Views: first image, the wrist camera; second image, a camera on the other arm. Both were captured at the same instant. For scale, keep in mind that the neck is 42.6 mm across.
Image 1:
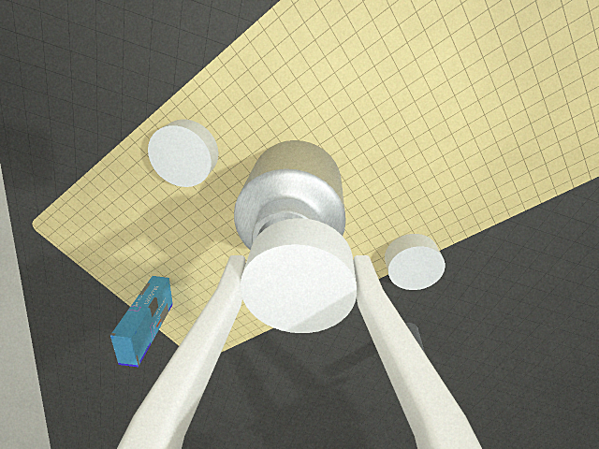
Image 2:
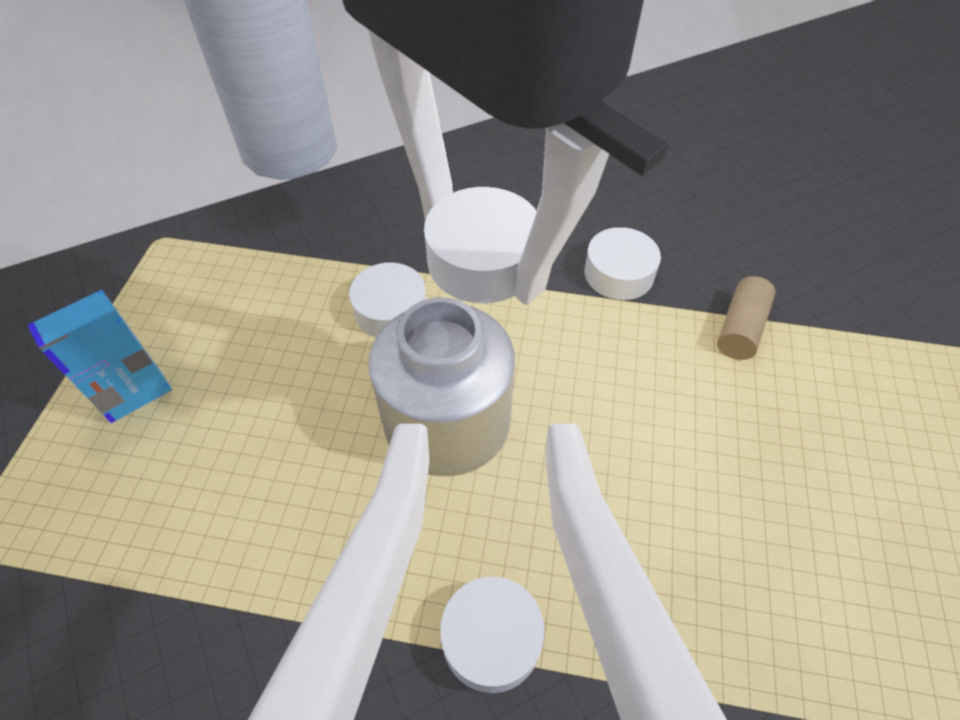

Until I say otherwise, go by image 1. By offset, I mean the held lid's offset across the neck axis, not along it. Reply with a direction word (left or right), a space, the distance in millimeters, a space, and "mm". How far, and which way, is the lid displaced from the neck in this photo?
right 10 mm
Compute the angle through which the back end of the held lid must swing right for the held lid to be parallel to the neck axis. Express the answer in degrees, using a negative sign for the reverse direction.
0
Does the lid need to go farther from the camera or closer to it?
Farther from the camera, by 19 mm.
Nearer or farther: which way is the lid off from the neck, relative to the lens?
Nearer
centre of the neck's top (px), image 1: [285, 241]
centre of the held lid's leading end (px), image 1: [300, 262]
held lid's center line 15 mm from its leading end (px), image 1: [298, 284]
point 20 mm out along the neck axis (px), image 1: [282, 261]
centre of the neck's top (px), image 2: [439, 329]
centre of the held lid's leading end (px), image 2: [483, 261]
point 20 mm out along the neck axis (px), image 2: [437, 303]
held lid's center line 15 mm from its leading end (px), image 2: [483, 236]
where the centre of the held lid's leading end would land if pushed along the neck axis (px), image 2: [482, 323]
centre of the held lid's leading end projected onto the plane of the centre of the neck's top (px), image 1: [305, 217]
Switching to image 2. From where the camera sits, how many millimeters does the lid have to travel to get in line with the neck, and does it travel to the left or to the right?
21 mm, to the left
